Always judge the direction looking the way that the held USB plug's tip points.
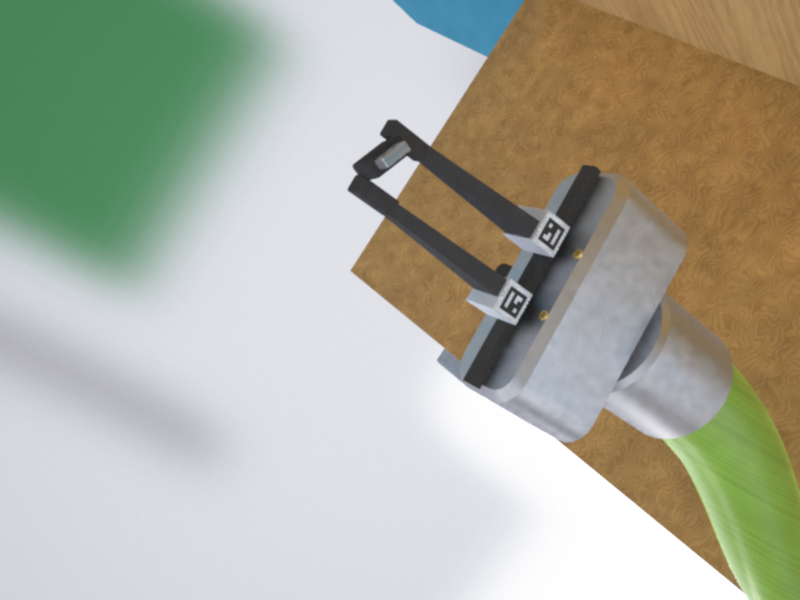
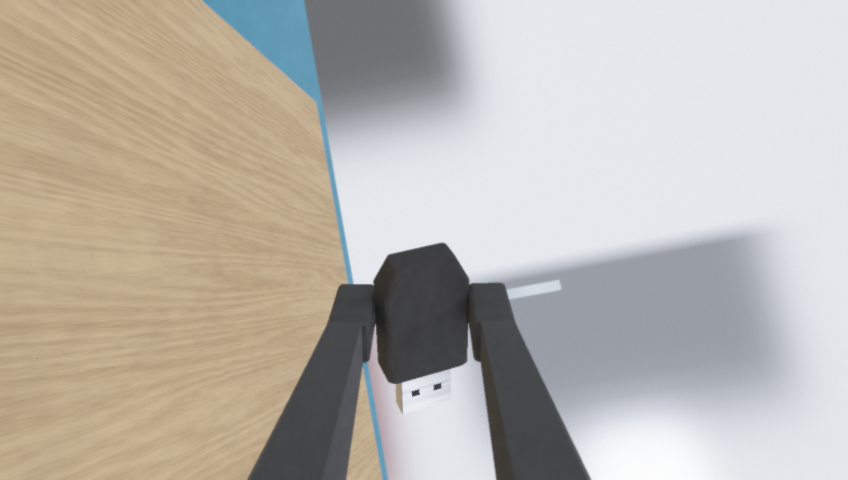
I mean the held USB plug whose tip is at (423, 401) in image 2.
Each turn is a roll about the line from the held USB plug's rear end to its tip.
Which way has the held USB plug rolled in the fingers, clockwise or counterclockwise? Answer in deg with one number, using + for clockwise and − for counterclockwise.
-22
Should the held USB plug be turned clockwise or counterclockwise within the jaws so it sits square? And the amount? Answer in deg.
22° clockwise
